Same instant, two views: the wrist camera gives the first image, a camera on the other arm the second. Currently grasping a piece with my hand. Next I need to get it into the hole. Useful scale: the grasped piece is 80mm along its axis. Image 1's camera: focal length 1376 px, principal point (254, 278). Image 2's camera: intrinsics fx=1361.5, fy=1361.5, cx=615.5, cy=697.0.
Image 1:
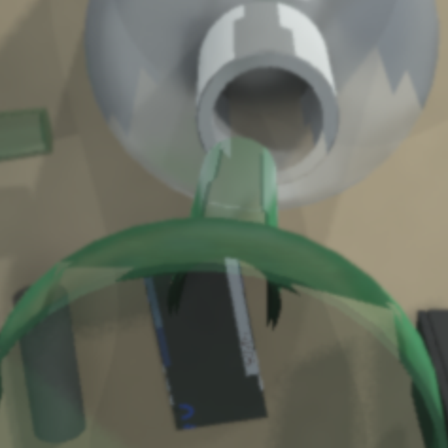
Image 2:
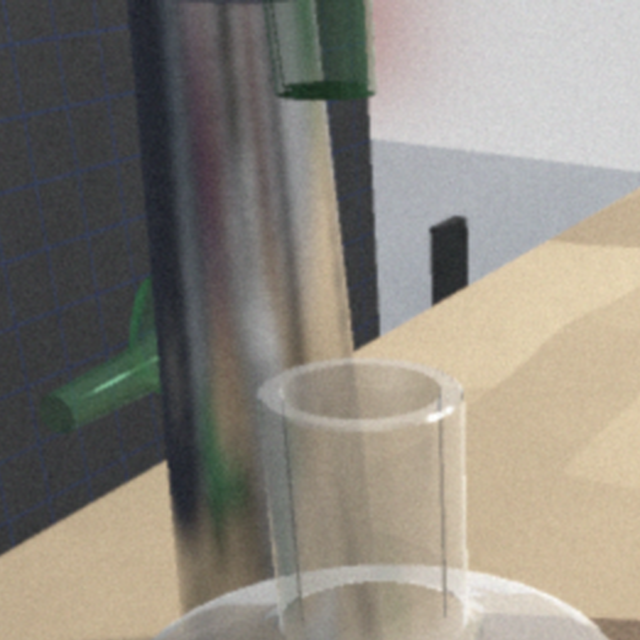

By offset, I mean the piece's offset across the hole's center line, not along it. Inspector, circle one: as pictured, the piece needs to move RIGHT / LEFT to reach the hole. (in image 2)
Right

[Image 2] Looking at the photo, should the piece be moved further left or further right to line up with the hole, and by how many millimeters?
Further right, 1.8 mm

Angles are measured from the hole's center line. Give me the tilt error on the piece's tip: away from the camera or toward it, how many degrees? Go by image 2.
Toward the camera, 2°

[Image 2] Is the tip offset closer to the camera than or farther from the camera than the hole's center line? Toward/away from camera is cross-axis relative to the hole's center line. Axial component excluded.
farther

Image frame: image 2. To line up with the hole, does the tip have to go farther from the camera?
no
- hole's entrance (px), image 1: (267, 120)
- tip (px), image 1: (239, 172)
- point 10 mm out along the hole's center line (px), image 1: (269, 141)
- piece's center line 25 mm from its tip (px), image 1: (231, 242)
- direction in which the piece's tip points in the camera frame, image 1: [0.03, -0.43, 0.90]
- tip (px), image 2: (326, 94)
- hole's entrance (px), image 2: (361, 390)
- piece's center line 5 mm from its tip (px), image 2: (321, 43)
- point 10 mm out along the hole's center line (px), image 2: (356, 306)
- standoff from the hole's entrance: 31.6 mm
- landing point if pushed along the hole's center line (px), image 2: (344, 374)
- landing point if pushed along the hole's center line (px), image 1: (237, 101)

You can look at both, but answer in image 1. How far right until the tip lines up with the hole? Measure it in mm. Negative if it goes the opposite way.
4.9

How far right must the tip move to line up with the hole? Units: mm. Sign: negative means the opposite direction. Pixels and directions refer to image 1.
4.9
